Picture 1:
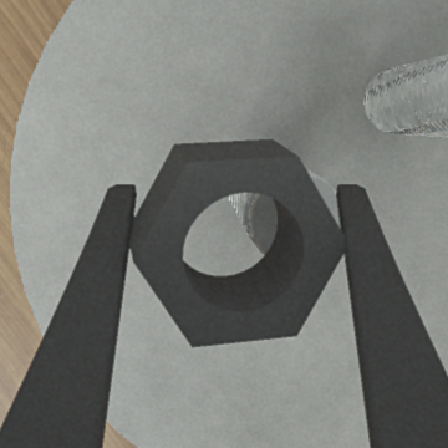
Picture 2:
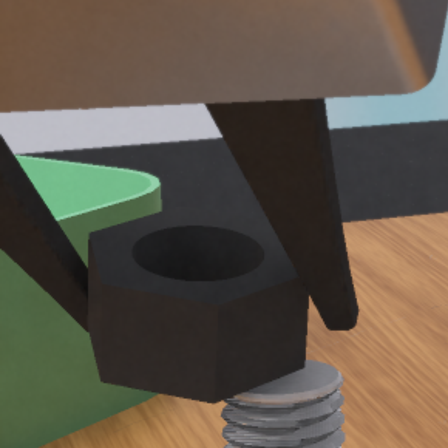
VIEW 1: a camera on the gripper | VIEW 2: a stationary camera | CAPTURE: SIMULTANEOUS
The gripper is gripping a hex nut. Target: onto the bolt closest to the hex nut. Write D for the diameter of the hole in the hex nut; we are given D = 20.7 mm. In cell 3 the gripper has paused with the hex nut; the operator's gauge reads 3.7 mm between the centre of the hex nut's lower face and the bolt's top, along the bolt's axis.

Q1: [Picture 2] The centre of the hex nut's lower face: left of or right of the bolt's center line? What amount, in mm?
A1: Left, 14 mm
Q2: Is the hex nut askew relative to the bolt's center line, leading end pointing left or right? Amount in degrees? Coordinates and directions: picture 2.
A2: Left, 4°
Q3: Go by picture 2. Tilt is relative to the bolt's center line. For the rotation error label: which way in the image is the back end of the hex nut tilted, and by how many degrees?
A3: Right, 4°
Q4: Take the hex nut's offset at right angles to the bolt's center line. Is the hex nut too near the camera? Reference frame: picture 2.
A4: No
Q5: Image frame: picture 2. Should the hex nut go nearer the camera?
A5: Yes
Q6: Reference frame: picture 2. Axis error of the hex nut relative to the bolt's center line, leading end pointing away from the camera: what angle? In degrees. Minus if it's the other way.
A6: 11
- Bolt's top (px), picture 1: (297, 220)
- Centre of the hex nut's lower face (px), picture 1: (224, 224)
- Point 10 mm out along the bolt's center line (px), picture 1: (306, 227)
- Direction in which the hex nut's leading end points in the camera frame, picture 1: [-0.21, -0.20, 0.96]
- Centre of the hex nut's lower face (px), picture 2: (195, 348)
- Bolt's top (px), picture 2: (281, 376)
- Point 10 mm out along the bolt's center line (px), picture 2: (279, 315)
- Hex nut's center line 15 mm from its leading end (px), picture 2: (198, 264)
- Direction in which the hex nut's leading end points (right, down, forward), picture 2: [-0.09, 0.93, 0.37]
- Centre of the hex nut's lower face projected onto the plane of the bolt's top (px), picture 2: (196, 370)
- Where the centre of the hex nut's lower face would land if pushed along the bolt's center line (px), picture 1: (223, 221)
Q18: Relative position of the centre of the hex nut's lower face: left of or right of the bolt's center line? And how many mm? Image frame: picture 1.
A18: Left, 15 mm
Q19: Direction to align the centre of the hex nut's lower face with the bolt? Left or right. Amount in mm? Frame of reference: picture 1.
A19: Right, 15 mm
